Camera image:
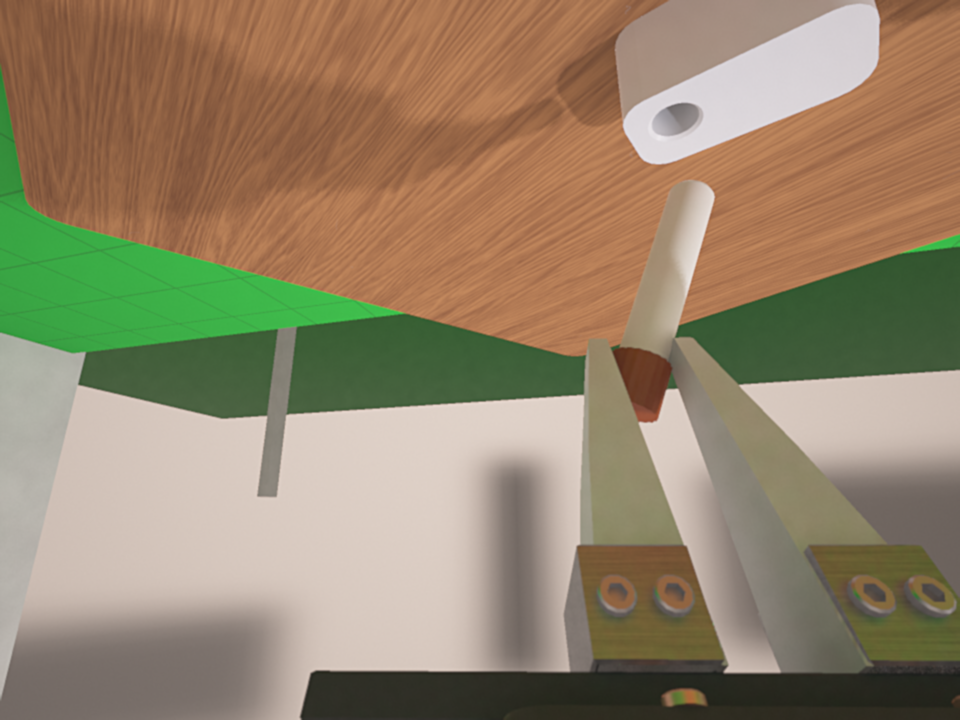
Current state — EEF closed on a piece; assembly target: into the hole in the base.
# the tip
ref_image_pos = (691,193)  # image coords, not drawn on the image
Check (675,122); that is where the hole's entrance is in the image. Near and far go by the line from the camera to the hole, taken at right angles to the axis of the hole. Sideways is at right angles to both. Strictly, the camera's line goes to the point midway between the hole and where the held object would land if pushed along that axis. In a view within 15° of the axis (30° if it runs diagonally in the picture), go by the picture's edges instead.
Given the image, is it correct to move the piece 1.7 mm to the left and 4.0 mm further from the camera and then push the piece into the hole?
Not yet. Tilt the piece's rear end 19° to the right and 11° further from the camera, pivoting on its tip. Then make that move, and slide it straight in.
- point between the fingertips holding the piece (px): (636,346)
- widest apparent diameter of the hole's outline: 50 px
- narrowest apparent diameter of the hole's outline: 30 px
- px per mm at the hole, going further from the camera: 2.1
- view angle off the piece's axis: 49°
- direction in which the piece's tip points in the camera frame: [0.36, -0.89, 0.29]
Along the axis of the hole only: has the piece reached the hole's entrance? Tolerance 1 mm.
no
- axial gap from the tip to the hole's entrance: 30.4 mm
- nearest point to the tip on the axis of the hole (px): (686,202)
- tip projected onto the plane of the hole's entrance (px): (679,112)
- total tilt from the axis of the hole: 21°
